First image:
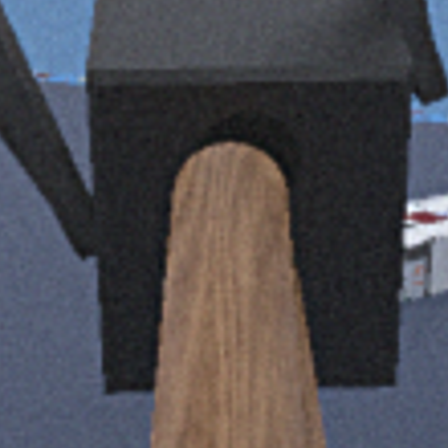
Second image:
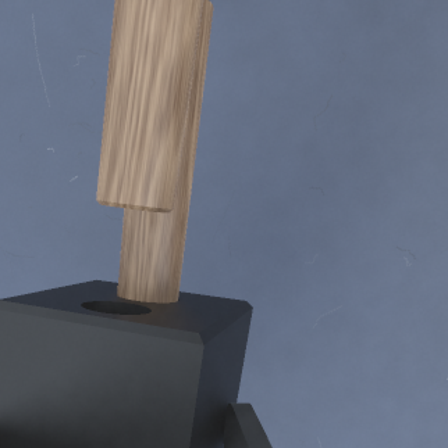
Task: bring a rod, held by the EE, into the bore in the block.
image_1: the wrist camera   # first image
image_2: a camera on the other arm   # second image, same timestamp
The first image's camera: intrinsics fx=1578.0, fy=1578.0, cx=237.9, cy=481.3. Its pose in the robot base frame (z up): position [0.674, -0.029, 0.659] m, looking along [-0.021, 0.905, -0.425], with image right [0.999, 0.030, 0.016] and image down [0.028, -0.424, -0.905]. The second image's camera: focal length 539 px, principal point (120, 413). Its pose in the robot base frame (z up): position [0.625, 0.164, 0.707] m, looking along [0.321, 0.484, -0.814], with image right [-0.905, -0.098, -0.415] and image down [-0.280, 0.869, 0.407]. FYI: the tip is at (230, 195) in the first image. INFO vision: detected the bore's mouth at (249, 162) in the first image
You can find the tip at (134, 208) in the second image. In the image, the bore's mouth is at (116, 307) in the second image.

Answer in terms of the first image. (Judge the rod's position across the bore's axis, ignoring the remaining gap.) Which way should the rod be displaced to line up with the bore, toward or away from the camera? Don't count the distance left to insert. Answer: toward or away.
away
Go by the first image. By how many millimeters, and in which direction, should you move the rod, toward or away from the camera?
3.4 mm away from the camera
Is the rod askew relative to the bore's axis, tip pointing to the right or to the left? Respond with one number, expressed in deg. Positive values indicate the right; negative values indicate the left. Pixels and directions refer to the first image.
+2
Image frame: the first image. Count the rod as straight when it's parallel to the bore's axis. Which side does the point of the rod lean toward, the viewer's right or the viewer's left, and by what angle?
The viewer's right, 2°
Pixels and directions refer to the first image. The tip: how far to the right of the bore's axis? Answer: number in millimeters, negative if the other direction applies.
-3.1
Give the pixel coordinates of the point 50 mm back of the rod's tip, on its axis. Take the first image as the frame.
(228, 367)
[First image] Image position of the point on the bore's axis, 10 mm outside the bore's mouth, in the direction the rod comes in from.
(252, 187)
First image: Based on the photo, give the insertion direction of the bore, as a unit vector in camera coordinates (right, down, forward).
[-0.04, -0.53, 0.85]
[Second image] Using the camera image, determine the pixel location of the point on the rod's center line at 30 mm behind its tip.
(155, 27)
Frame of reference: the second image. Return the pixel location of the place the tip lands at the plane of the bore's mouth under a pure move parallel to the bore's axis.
(125, 311)
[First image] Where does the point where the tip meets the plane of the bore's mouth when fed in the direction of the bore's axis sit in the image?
(225, 142)
